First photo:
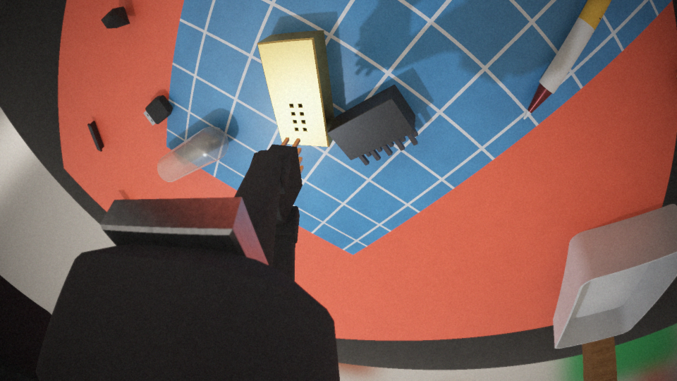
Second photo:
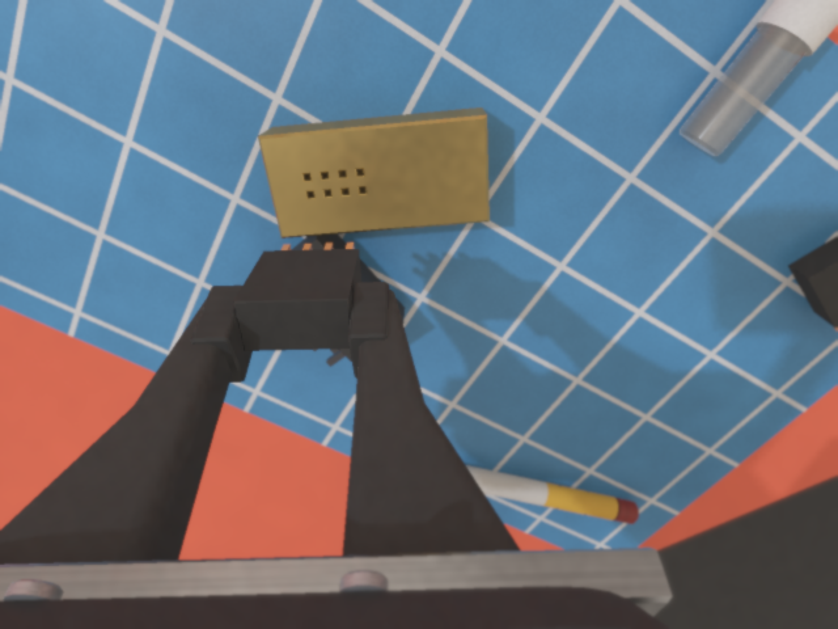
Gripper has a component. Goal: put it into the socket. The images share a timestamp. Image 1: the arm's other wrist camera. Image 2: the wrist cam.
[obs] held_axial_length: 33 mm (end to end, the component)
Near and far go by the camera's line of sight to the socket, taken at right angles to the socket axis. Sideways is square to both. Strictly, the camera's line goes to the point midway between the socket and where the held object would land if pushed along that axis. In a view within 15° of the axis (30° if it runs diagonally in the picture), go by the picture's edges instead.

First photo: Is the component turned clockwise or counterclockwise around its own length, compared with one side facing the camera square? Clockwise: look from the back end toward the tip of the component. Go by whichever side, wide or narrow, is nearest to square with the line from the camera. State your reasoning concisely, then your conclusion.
Across its tip, its midline runs from [288, 152] to [302, 153]
Square to the camera, that would run from [288, 149] to [301, 156]
So it's rolled about 30° counterclockwise
Final answer: counterclockwise
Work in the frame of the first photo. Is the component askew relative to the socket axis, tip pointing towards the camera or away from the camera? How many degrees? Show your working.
If it were straight, the component would be seen about 45° from end-on
It's seen about 43° from end-on
Its back end leans 45 - 43 = 2° towards the camera, so its tip points away from the camera
Final answer: away, 2 degrees
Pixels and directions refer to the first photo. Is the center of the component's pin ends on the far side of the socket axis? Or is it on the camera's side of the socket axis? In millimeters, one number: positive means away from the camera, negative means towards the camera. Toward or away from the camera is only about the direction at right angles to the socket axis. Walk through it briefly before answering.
The first photo: tip at [295, 153], socket at [298, 117]
The second photo: tip at [320, 256], socket at [334, 184]
Let g be the gap along the axis, d the offset away from the first photo's camera, and s the offset to the right in the first photo
s ≈ 8.1 mm
In the first photo it looks 13.9 mm out along the axis: 0.63 g + 0.78 d - 0.03 s = 13.9
In the second photo it looks 5.9 mm across the axis (right is positive): -1.0 d + 0.05 s = 5.9
Solving: g = 29.3 mm, d = -5.5 mm
Final answer: -5.5
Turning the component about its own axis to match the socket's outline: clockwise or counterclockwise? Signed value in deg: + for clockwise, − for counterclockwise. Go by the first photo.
-4
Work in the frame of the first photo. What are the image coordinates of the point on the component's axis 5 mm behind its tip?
[291, 159]
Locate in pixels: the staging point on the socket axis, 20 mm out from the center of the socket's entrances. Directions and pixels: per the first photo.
[283, 139]
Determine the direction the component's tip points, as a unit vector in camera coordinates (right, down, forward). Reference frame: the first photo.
[0.23, -0.69, 0.69]
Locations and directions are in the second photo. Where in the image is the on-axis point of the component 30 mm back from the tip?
[297, 318]
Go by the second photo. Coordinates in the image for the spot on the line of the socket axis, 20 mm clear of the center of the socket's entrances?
[321, 205]
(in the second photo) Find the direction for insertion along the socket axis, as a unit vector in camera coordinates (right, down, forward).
[0.02, -0.49, 0.87]
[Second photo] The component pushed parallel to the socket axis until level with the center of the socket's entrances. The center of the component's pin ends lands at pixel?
[338, 217]
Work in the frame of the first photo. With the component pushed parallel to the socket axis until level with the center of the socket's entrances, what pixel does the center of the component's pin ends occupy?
[315, 119]
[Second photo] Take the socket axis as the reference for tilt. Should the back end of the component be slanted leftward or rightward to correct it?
It should be slanted leftward.
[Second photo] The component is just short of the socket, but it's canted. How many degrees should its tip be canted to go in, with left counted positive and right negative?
-2°
